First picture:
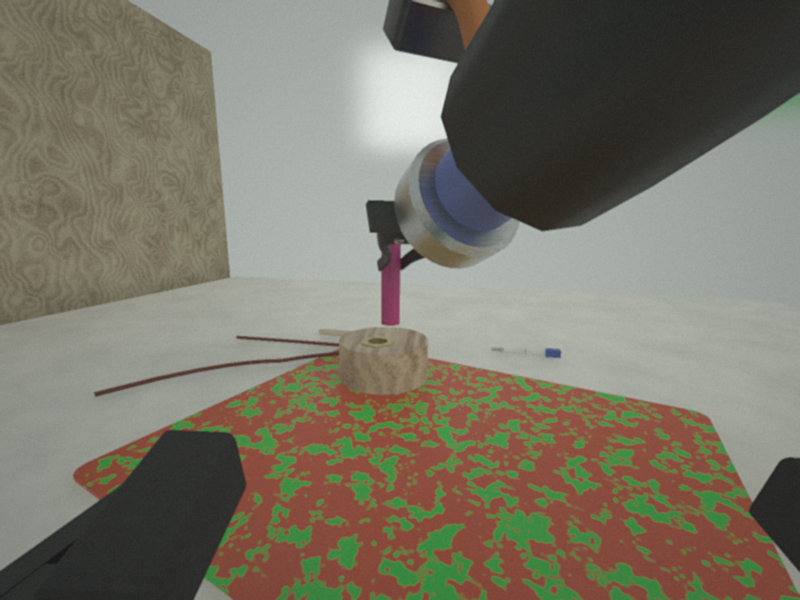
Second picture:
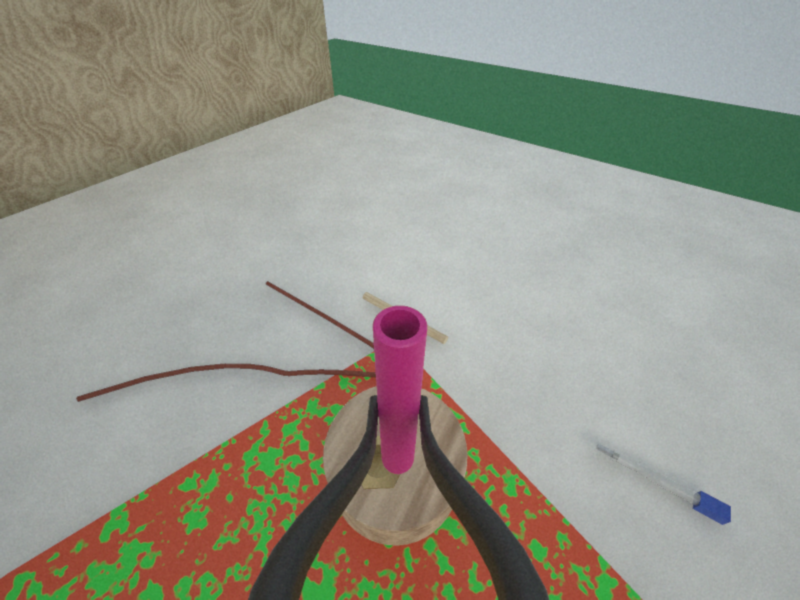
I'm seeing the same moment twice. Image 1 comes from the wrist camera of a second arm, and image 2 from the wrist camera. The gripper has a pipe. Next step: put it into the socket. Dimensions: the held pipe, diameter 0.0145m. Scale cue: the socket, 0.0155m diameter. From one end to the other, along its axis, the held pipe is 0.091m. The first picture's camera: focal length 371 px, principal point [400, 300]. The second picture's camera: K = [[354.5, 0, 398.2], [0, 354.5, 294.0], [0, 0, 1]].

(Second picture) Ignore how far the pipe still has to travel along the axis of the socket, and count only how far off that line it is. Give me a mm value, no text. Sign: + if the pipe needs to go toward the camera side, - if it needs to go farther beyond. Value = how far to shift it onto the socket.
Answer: -4

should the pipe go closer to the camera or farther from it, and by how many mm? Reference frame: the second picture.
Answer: farther from the camera, 4 mm

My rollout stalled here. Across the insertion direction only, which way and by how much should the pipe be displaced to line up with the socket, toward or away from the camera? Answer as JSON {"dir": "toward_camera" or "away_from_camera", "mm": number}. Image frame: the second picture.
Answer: {"dir": "away_from_camera", "mm": 4}

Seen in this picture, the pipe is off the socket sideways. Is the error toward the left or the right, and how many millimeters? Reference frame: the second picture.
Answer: Toward the right, 9 mm
